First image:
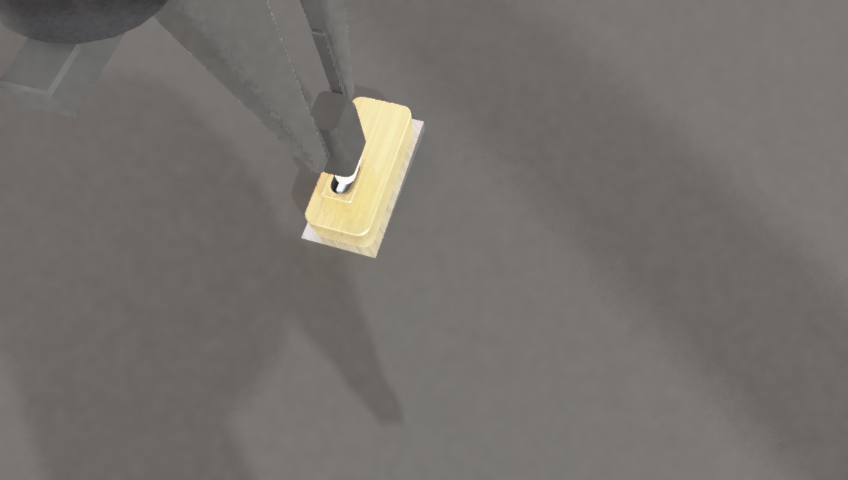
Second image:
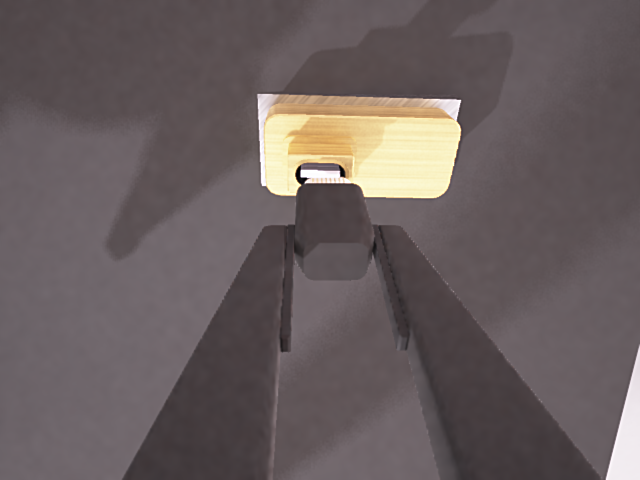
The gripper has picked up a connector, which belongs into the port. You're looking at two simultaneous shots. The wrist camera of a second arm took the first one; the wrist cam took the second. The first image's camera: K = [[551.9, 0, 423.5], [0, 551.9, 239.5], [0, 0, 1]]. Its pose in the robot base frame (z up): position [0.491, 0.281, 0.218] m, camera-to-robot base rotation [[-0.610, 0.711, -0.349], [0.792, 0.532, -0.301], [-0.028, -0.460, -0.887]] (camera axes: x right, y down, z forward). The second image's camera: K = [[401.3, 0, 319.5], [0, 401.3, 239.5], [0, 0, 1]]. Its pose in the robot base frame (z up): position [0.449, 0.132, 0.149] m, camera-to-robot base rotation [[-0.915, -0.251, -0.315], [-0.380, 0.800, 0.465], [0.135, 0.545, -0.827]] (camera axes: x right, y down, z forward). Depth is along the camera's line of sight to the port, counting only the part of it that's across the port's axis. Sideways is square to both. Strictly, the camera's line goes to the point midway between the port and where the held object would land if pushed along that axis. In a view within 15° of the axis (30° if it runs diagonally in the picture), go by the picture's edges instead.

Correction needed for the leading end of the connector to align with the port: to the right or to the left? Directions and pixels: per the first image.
Left
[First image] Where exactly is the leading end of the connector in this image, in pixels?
x=348, y=167
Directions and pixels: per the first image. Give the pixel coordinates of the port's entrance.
x=344, y=176
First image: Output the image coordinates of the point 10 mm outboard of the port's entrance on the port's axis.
x=339, y=164
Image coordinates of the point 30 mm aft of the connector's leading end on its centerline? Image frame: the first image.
x=332, y=124
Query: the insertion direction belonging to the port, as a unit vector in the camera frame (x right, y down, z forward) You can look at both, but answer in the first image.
[0.06, 0.37, 0.93]
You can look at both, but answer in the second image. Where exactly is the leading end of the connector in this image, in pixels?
x=327, y=188
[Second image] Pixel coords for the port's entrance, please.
x=320, y=175
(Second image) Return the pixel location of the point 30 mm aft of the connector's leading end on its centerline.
x=333, y=242
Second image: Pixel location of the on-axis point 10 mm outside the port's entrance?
x=321, y=189
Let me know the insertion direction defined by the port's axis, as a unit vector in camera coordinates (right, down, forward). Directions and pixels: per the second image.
[-0.03, -0.55, 0.84]
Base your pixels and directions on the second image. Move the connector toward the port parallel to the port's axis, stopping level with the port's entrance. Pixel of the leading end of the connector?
x=326, y=181
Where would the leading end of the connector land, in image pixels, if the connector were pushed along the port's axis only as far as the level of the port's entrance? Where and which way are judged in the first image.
x=351, y=173
